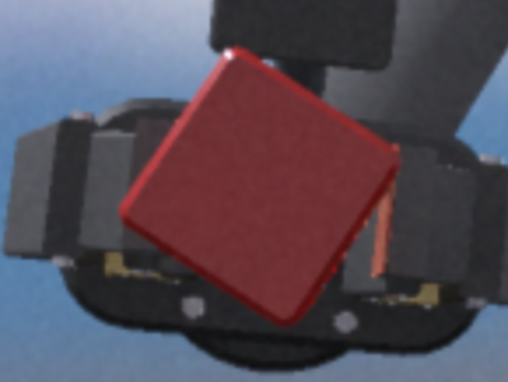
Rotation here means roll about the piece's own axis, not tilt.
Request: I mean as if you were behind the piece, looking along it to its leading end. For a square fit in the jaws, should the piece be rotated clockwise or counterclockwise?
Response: Clockwise

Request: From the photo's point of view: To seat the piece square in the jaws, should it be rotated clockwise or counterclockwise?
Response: Counterclockwise
